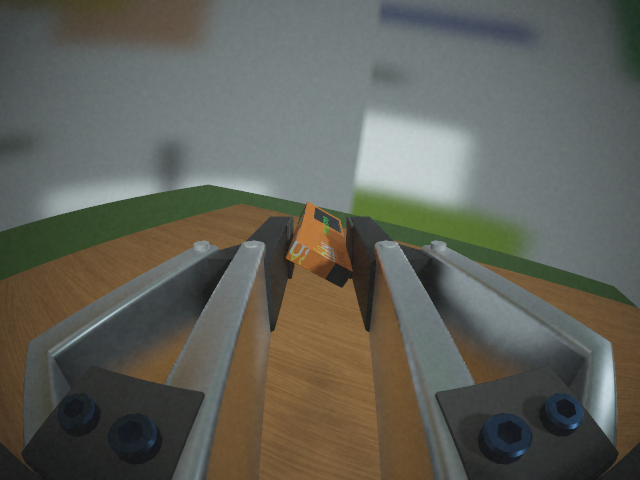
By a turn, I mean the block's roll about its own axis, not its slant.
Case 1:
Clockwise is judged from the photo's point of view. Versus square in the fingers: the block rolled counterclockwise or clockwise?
Clockwise
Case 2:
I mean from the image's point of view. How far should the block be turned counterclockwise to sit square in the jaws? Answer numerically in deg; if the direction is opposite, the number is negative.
30
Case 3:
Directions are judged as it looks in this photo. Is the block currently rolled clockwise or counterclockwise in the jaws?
Clockwise
